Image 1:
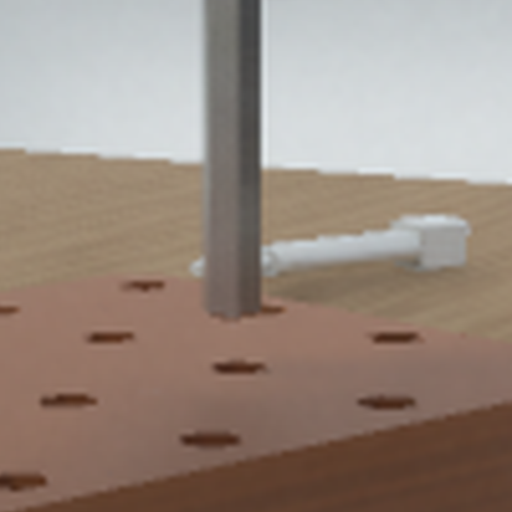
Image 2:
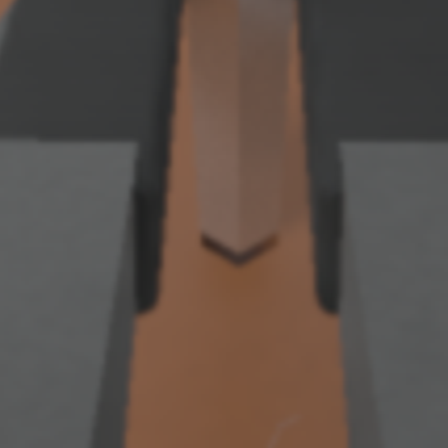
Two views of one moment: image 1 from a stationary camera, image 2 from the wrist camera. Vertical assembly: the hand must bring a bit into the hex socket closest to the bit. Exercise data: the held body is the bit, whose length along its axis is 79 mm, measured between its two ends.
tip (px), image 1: (231, 314)
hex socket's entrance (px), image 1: (239, 367)
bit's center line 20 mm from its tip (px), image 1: (232, 180)
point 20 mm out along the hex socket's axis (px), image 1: (239, 235)
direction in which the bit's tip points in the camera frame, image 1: [0.04, 0.96, 0.29]
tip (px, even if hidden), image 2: (239, 210)
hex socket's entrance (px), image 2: (239, 223)
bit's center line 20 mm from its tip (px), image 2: (239, 133)
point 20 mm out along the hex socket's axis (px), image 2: (239, 152)
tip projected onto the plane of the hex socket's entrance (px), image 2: (239, 237)
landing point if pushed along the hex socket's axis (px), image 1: (231, 369)

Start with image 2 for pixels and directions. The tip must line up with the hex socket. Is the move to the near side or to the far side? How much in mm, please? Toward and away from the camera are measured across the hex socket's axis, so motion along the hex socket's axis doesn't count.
2 mm to the far side

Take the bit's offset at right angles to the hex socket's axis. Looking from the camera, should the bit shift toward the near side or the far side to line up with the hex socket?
Far side

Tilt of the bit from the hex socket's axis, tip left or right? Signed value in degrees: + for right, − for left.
+0.1
